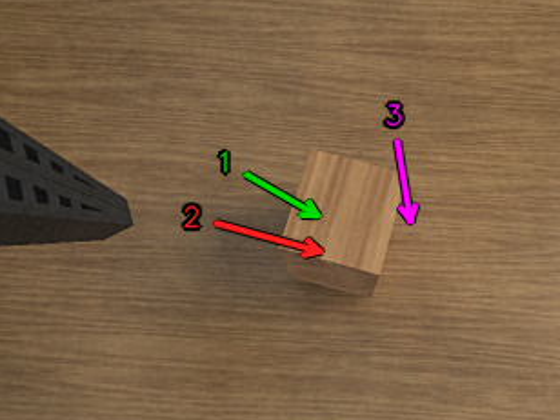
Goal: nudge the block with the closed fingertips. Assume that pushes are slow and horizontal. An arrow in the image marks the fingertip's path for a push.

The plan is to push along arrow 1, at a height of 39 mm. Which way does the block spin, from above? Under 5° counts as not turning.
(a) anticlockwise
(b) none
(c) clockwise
b

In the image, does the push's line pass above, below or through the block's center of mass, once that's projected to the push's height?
Through it

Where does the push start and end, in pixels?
From (246, 174) to (317, 215)
